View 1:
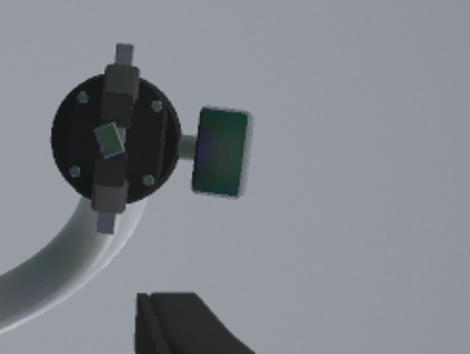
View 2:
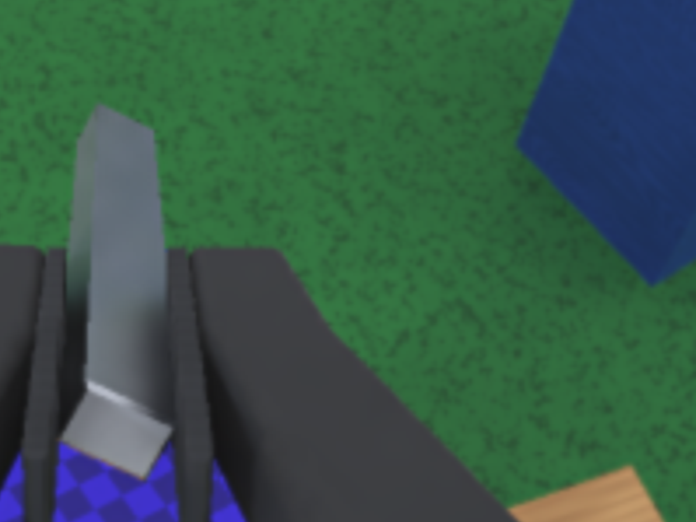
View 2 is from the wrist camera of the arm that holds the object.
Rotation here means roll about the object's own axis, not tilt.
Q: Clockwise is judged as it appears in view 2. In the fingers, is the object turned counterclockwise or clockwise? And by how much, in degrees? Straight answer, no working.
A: Clockwise, 26.6°
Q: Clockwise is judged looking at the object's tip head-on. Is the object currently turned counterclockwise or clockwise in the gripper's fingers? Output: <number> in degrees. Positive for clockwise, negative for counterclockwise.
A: -26.6
